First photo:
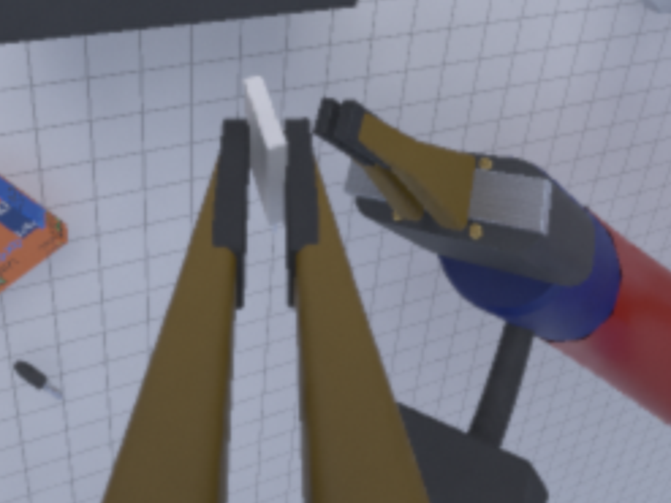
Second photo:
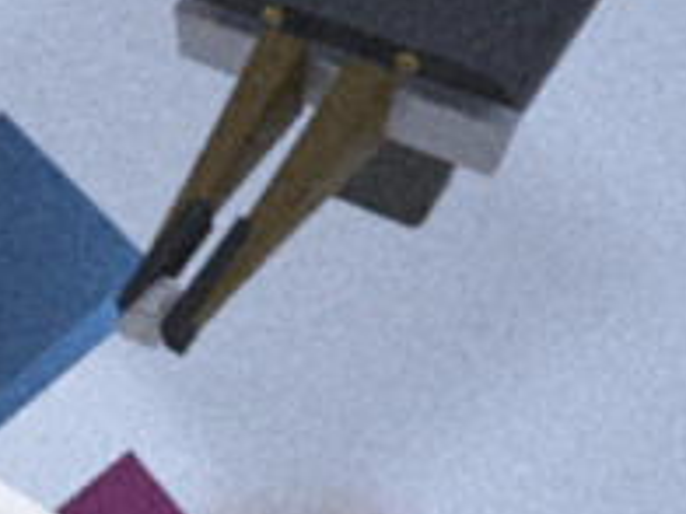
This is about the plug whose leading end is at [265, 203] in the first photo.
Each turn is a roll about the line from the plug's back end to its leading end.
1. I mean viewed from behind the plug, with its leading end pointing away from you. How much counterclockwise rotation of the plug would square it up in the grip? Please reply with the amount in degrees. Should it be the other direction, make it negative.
-17

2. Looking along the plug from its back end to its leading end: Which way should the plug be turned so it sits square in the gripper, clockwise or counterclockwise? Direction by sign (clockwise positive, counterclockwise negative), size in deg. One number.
+17
